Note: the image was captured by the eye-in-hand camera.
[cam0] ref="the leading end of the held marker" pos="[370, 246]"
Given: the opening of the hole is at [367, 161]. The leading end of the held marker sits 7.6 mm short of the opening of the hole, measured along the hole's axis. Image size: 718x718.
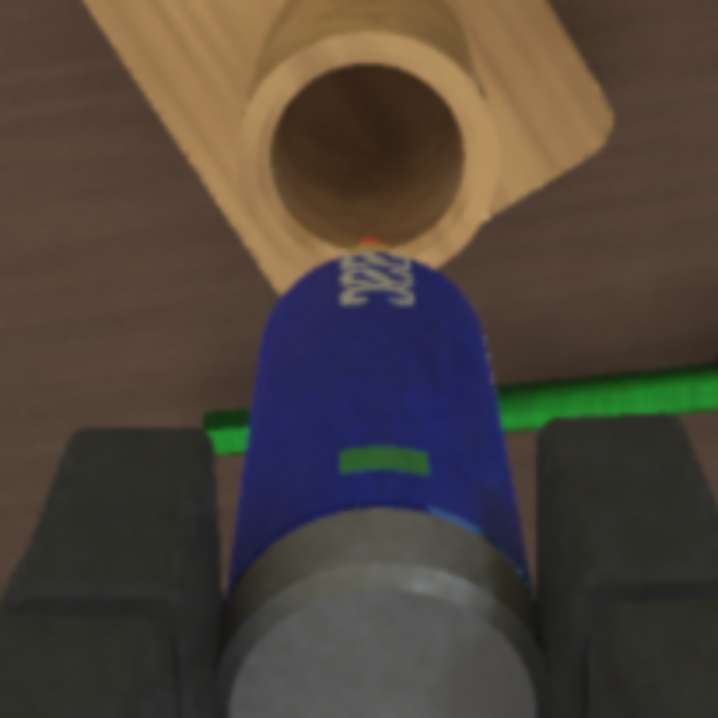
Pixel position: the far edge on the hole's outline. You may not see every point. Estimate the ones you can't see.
[370, 255]
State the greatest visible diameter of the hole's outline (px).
197 px
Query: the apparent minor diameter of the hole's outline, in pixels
189 px
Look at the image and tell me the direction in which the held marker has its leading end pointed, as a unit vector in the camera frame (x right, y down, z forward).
[0.00, -0.21, 0.98]
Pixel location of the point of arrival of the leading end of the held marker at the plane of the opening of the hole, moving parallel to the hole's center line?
[369, 224]
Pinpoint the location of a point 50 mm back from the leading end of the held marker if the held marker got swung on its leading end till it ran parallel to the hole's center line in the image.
[375, 450]
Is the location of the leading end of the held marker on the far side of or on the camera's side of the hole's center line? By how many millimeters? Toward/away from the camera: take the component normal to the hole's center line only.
far side, 6.5 mm
